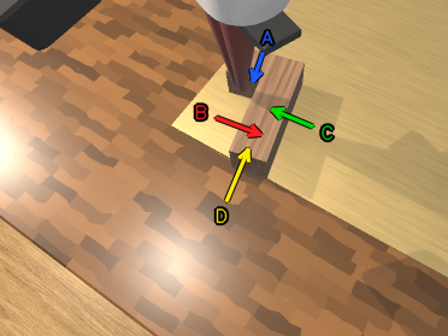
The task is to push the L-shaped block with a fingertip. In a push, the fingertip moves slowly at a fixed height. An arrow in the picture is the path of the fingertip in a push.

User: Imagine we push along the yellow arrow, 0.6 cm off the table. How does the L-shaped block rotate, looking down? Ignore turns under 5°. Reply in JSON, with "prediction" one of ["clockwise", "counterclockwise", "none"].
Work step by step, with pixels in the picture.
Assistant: The push goes from (226, 200) to (247, 150).
In the picture, it goes mostly up.
The center of mass is at (264, 104). Projected to the push's height, it's at (264, 110).
The push's line passes through the center of mass.
Pushing up, through the center of mass, slides it with almost no turn.
Answer: {"prediction": "none"}
